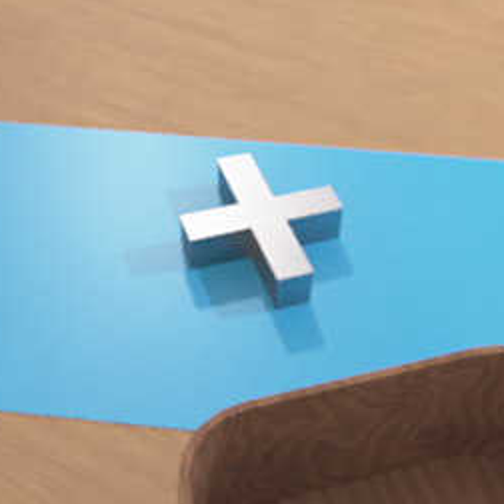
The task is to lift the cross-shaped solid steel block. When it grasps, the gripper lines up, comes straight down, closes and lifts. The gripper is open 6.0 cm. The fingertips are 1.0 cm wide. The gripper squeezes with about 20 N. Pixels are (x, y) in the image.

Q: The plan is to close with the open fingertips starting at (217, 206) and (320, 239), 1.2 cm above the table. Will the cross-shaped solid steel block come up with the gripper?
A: Yes.
